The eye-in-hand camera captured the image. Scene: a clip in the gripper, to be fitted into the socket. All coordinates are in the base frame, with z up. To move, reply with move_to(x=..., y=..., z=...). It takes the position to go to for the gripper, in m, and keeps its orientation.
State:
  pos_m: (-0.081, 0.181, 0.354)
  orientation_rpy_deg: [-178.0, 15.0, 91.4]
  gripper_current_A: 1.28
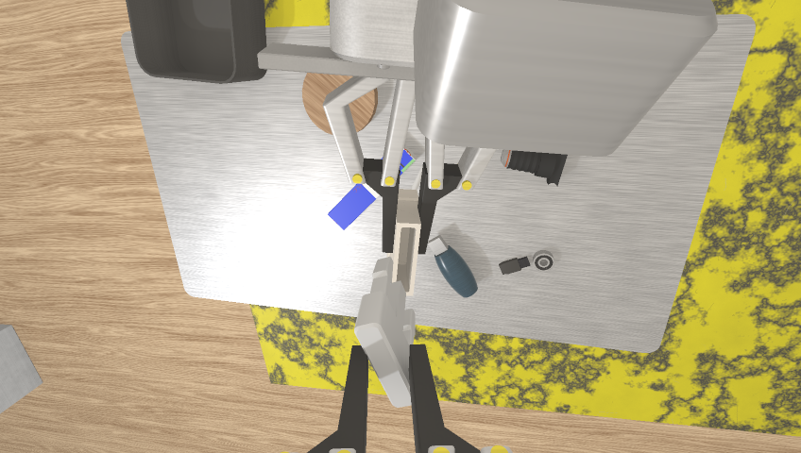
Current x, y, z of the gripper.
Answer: (-0.081, 0.181, 0.354)
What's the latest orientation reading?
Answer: [-178.0, 15.0, 91.4]
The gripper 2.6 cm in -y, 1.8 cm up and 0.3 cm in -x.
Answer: move_to(x=-0.084, y=0.155, z=0.372)
